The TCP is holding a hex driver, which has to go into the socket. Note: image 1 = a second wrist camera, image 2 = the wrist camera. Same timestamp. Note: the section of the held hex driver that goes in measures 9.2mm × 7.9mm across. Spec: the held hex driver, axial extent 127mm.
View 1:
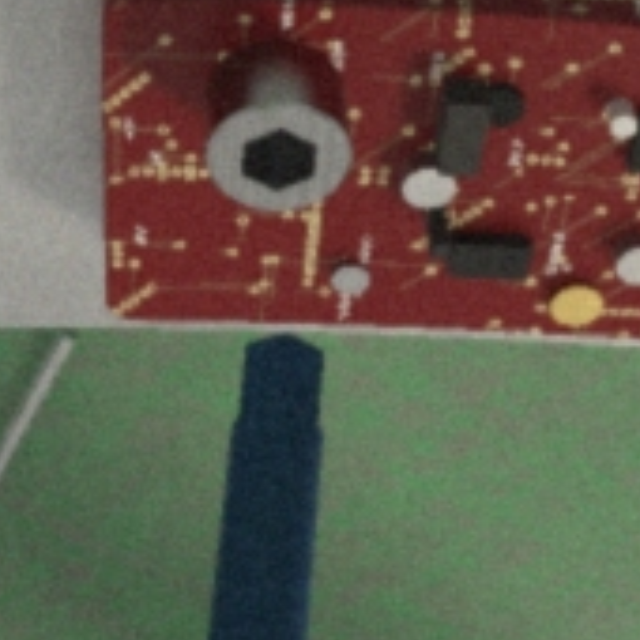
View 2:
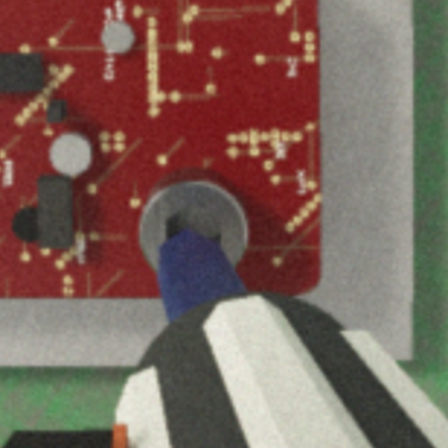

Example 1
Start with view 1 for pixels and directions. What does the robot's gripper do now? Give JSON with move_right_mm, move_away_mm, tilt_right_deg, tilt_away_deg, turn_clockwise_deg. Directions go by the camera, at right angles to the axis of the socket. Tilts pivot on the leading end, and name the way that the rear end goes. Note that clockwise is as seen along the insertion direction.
{"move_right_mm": 0.5, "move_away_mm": -2.9, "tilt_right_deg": 6, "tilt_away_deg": -4, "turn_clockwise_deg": 1}

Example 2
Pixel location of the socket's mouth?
[279, 160]

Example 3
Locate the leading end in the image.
[284, 356]

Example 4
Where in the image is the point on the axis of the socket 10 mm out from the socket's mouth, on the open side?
[282, 219]

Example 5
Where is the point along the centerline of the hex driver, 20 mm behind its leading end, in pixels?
[269, 517]

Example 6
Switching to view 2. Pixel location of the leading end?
[188, 261]

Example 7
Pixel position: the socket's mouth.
[193, 234]

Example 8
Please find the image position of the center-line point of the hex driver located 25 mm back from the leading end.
[205, 302]

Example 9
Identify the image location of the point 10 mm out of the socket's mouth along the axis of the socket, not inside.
[191, 250]

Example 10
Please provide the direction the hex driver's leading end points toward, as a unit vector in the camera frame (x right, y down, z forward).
[-0.05, 0.06, 1.00]

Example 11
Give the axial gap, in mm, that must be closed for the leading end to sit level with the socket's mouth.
27.6 mm

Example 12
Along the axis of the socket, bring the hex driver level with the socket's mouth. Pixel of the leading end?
[193, 215]

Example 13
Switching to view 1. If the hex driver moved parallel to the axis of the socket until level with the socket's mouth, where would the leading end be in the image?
[275, 179]

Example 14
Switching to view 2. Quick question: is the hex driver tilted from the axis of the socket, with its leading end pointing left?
yes

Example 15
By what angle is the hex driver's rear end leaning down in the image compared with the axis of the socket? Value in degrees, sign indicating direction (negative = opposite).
-4
